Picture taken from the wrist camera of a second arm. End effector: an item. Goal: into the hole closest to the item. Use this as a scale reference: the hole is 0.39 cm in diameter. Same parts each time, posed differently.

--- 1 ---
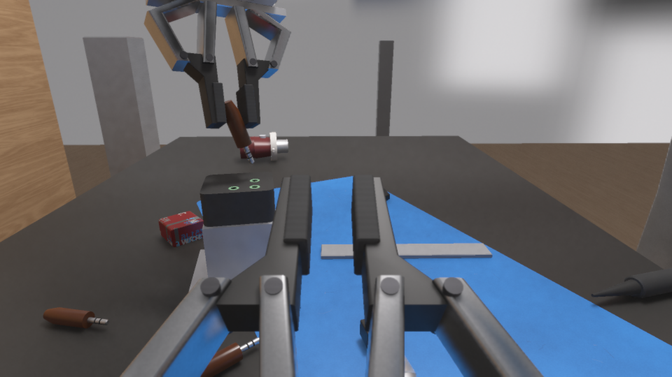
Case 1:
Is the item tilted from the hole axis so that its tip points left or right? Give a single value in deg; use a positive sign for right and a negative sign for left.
17
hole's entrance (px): (254, 180)
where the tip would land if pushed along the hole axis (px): (253, 179)
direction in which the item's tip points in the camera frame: [0.28, 0.85, 0.44]

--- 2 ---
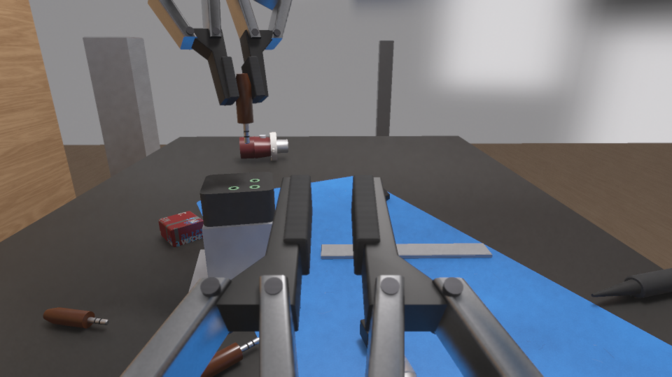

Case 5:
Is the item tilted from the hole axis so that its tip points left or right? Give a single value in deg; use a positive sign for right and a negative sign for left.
0
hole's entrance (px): (254, 180)
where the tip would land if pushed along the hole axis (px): (250, 181)
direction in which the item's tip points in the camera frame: [0.00, 0.94, 0.34]

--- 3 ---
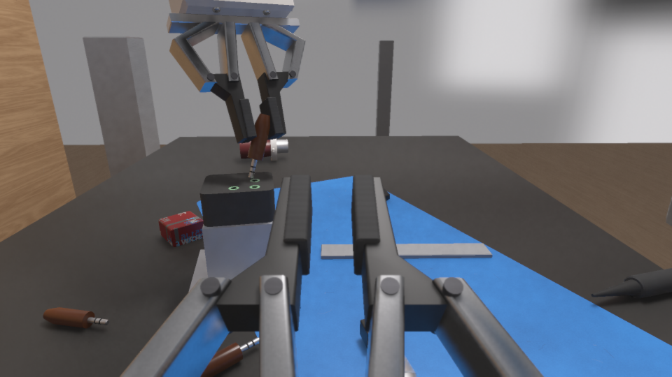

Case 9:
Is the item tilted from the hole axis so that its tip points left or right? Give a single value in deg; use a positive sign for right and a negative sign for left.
-16
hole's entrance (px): (254, 180)
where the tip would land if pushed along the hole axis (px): (251, 180)
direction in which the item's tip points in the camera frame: [-0.24, 0.96, 0.13]

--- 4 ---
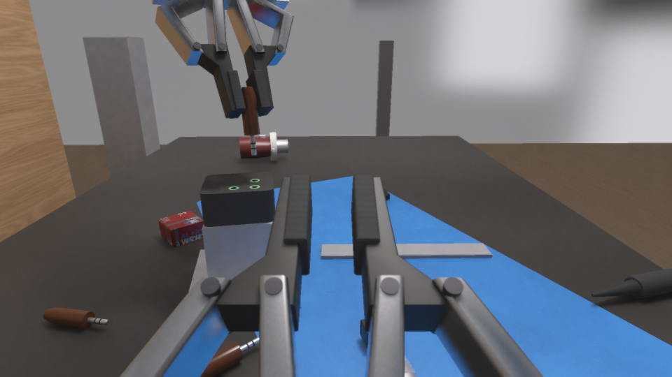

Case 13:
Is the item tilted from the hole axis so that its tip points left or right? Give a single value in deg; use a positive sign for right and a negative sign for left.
2
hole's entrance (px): (254, 180)
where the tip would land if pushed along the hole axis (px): (256, 181)
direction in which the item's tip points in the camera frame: [0.05, 0.96, 0.26]

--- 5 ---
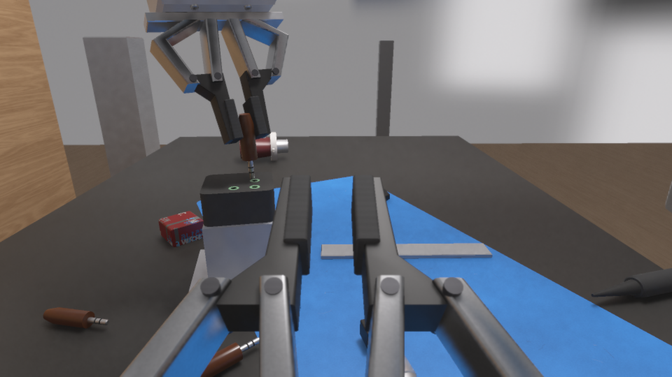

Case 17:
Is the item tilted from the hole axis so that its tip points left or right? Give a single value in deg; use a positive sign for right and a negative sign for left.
3
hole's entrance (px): (254, 180)
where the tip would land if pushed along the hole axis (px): (252, 180)
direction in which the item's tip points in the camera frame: [0.04, 0.93, 0.36]

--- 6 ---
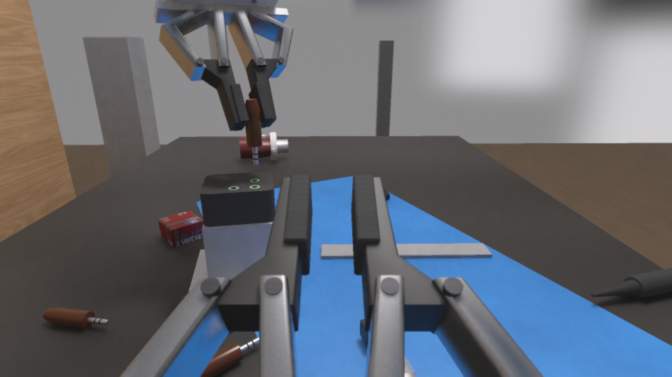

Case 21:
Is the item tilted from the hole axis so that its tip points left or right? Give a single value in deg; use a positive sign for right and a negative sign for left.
0
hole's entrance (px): (254, 180)
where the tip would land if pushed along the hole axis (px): (257, 179)
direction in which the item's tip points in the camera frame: [0.00, 0.94, 0.34]

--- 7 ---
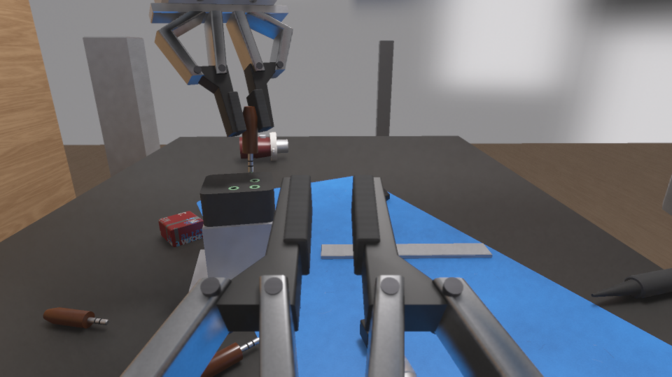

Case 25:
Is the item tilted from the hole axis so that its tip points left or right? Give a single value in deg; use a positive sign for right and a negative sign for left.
-3
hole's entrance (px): (254, 180)
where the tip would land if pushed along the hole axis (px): (251, 180)
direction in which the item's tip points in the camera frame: [-0.04, 0.96, 0.28]

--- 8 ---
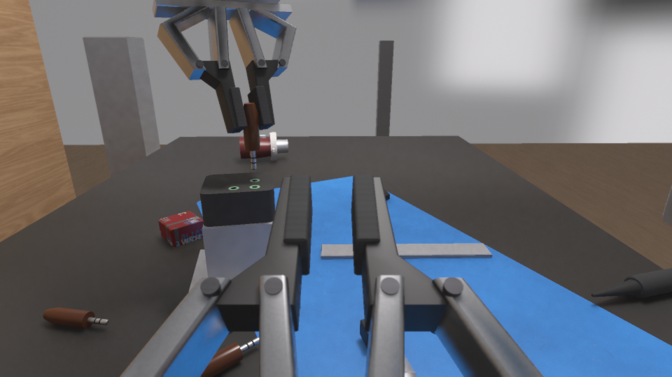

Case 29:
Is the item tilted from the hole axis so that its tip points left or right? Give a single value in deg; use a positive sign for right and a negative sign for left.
0
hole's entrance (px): (254, 180)
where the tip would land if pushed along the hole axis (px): (254, 180)
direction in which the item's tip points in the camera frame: [0.00, 0.94, 0.34]
